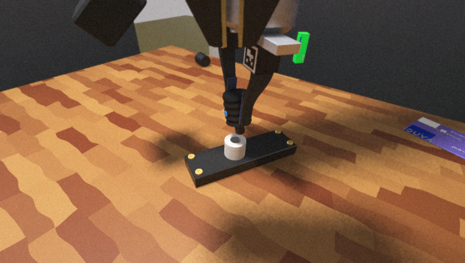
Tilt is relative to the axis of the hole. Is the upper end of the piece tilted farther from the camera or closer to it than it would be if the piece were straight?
farther
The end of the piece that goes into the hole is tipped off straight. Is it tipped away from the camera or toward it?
toward
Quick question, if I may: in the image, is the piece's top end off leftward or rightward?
It is off 9° leftward.
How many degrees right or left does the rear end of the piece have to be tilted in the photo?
9° right.
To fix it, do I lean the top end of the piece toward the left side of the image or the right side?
Right side
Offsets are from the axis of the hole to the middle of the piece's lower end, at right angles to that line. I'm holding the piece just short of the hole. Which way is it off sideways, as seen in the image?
Right.
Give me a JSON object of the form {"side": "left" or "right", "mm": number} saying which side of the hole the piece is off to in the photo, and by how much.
{"side": "right", "mm": 3.9}
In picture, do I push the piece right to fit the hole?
No
